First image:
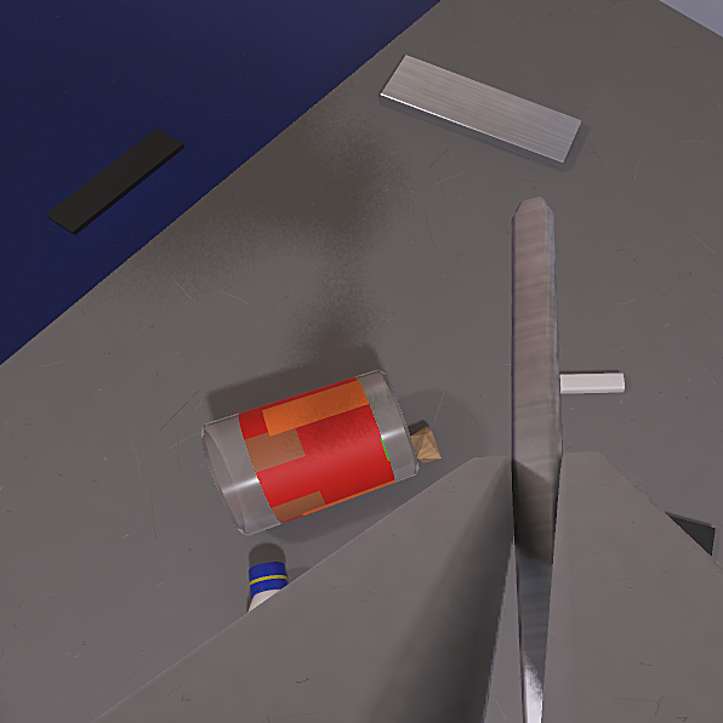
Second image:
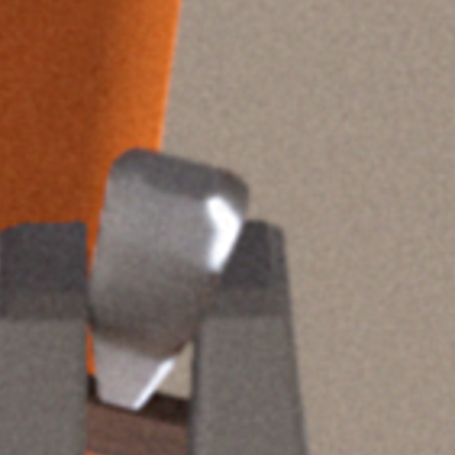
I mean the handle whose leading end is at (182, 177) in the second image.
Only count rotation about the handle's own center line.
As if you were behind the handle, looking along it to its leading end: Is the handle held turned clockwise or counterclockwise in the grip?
Counterclockwise
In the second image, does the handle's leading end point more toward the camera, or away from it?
Toward
